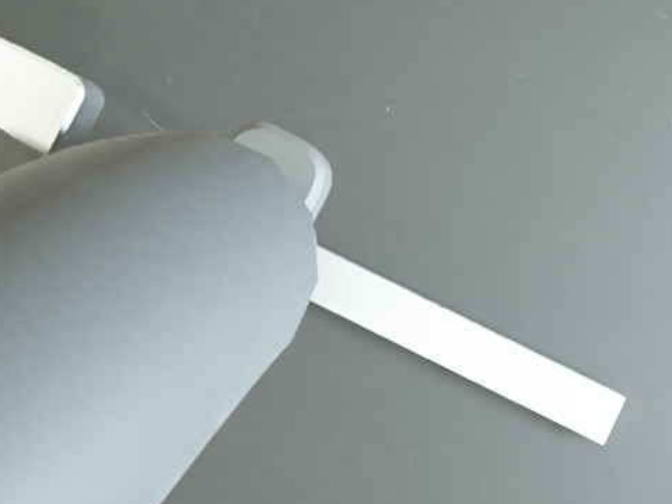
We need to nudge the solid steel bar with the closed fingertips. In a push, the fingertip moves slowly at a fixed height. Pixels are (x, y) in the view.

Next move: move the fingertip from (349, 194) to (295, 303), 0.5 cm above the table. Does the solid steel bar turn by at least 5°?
Yes.
